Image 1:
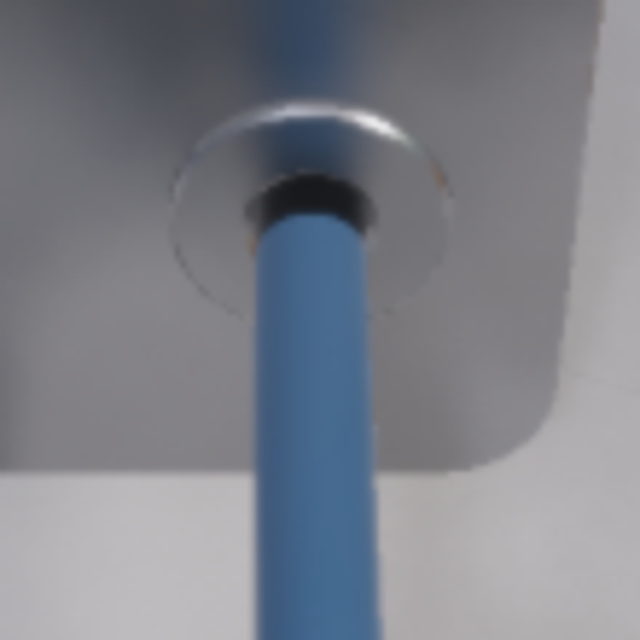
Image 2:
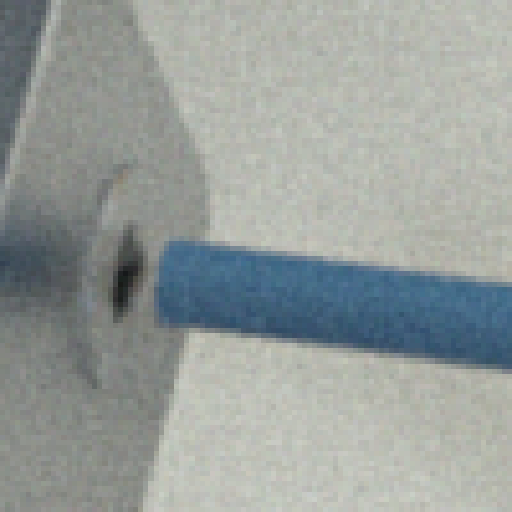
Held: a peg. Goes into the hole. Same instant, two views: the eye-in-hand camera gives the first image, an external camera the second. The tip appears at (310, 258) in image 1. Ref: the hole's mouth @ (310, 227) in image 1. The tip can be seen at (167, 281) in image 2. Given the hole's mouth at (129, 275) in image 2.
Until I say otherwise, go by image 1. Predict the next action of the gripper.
It's lined up and straight, so slide it straight in.
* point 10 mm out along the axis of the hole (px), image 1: (311, 318)
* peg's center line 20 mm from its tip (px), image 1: (314, 454)
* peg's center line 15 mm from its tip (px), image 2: (334, 304)
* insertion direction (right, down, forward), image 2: [-0.99, -0.13, 0.07]
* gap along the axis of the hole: 3.5 mm
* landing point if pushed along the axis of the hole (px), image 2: (129, 275)
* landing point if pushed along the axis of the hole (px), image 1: (309, 227)
